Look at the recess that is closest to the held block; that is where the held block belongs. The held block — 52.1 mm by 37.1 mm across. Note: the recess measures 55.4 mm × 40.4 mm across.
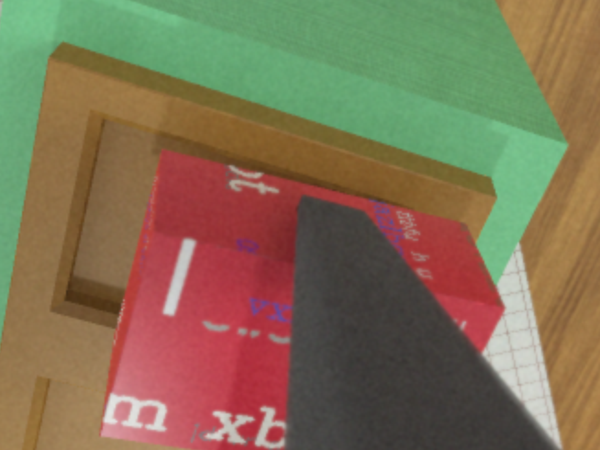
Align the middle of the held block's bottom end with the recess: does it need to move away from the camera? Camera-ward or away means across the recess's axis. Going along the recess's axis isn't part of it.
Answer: Yes
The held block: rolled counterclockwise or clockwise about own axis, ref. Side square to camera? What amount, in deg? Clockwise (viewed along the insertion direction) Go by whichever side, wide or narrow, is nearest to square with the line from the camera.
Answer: 23° clockwise
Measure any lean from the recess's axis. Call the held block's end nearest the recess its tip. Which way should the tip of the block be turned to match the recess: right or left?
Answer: Right
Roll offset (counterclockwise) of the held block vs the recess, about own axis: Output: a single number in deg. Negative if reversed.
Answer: 0
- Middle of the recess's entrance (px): (225, 261)
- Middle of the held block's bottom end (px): (288, 279)
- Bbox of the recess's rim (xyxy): [61, 122, 400, 378]
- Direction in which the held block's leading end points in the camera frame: [-0.13, -0.54, 0.83]
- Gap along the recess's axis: 13.5 mm
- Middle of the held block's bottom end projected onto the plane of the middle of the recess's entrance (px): (292, 239)
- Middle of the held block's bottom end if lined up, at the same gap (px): (216, 302)
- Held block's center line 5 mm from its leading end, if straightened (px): (286, 295)
